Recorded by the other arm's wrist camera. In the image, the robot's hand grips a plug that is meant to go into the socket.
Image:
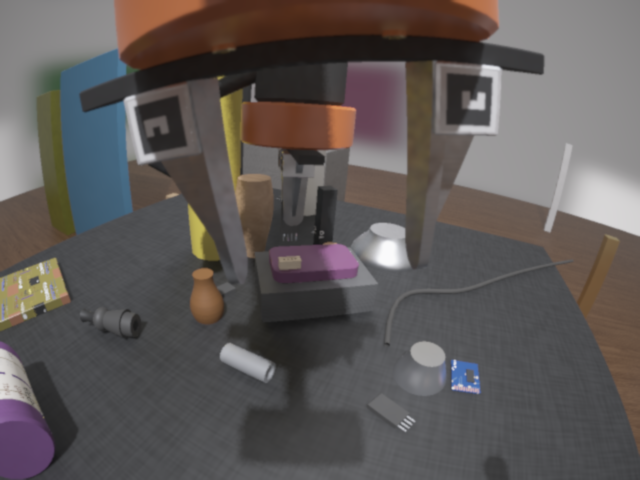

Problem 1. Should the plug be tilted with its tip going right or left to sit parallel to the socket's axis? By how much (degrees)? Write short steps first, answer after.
Tip at (289, 240)
10 mm back along its center line: (289, 229)
If it were straight, that would be at (289, 229)
The difference has a component of 0.1 px left
At about 1.21 px/mm, that's 0.1 / 1.21 = 0.1 mm
Its upper end leans asin(0.1 / 10) = 1° that way, so its tip points right
Answer: 1° left

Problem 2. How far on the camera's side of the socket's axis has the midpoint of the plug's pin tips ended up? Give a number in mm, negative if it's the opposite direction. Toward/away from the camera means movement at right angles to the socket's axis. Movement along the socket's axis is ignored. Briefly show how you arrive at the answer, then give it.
Tip at (289, 240), socket at (289, 258)
Gap along the axis ≈ 22.3 mm
Pushed straight in, it lands at (288, 263)
Its miss has a component of 5.0 px closer to the camera
Scale that way ≈ 0.55 px/mm
Offset = 5.0 / 0.55 = 9.1 mm
Answer: 9.1
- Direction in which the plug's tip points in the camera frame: [-0.07, 0.93, 0.37]
